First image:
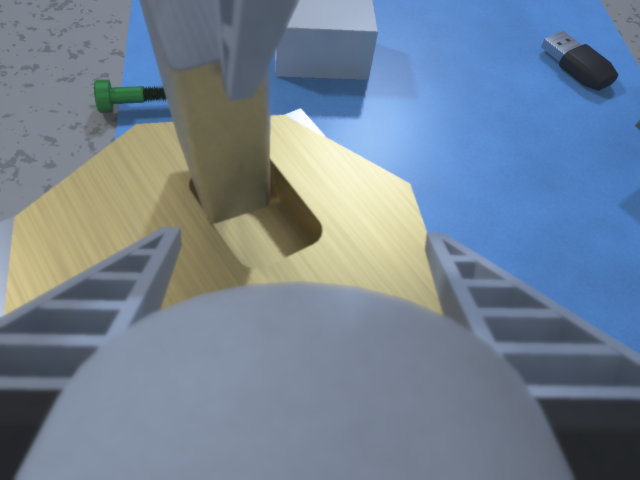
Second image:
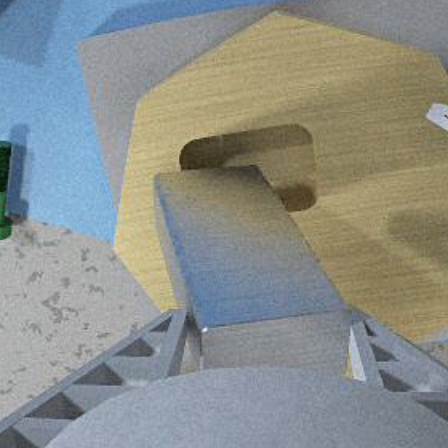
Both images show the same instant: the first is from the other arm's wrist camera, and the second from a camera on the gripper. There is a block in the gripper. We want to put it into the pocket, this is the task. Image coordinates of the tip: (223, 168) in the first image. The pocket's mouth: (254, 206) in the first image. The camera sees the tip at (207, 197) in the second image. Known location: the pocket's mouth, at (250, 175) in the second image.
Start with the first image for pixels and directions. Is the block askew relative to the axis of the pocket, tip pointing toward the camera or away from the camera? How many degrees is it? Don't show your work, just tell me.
Away, 17°
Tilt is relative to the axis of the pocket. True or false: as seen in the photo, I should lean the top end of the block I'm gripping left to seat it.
False
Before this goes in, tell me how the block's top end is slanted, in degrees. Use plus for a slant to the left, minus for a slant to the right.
+2°
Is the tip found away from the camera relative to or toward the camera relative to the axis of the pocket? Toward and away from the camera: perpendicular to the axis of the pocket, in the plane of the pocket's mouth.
Away
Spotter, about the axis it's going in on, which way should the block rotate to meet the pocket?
Counterclockwise
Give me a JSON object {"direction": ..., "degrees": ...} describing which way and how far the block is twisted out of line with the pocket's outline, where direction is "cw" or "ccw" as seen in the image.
{"direction": "cw", "degrees": 10}
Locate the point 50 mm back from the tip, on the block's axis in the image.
(205, 52)
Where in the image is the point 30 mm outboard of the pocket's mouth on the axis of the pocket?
(256, 120)
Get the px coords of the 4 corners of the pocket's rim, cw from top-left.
(181, 177), (260, 146), (331, 235), (247, 275)
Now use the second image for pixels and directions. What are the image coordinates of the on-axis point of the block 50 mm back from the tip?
(253, 302)
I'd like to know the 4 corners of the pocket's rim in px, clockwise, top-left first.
(175, 142), (310, 120), (322, 207), (193, 227)
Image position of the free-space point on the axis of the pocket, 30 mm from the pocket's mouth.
(246, 212)
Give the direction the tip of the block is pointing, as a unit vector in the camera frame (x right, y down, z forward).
[-0.28, -0.58, 0.77]
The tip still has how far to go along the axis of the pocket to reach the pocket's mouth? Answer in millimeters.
4.7 mm
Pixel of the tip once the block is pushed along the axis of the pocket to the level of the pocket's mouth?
(208, 192)
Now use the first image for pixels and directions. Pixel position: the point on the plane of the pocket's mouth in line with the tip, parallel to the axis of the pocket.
(223, 180)
